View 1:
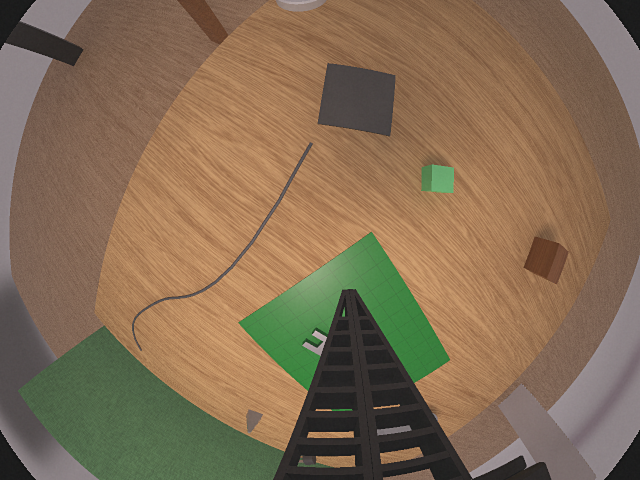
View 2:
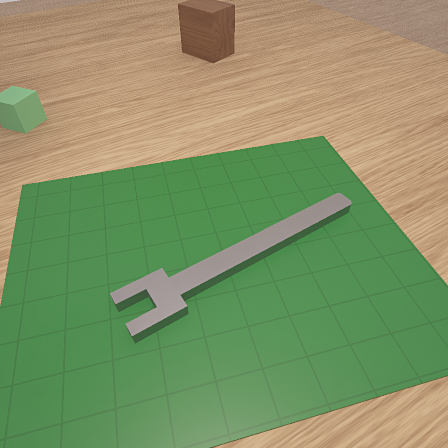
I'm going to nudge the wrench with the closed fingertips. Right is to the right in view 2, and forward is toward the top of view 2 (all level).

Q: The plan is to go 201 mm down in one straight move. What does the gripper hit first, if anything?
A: The table
